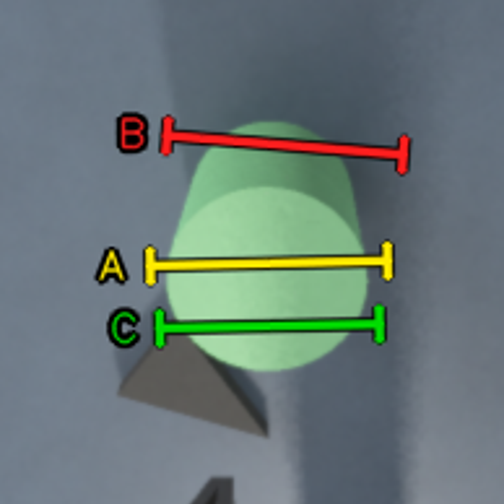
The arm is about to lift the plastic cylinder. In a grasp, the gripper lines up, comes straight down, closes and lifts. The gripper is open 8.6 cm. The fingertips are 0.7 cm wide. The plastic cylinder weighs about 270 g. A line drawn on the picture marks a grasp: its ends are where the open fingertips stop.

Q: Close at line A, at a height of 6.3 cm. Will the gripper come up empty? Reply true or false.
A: false
